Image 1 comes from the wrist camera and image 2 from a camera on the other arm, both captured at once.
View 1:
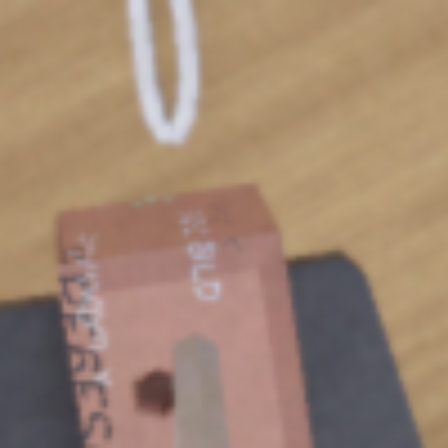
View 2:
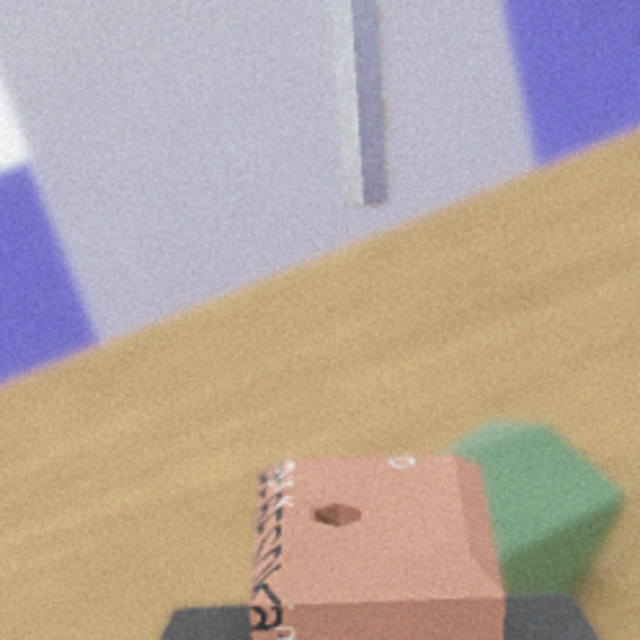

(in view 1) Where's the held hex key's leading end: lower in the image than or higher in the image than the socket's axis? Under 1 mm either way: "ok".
Higher

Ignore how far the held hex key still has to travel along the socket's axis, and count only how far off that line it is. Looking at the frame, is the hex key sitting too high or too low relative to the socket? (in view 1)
Too high

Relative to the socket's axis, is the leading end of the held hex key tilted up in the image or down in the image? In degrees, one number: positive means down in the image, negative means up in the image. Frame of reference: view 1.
0
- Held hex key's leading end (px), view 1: (195, 356)
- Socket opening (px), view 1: (158, 393)
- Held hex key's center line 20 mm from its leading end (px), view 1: (200, 423)
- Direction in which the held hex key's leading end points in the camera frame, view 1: [-0.09, -0.25, 0.96]
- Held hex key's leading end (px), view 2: (367, 200)
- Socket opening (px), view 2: (337, 511)
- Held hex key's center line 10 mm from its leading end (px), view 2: (358, 48)
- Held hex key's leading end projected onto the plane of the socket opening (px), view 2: (374, 466)
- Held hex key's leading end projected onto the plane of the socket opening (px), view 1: (182, 302)

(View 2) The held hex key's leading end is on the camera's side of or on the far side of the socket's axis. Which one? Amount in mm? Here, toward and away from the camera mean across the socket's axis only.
Far side, 6.6 mm
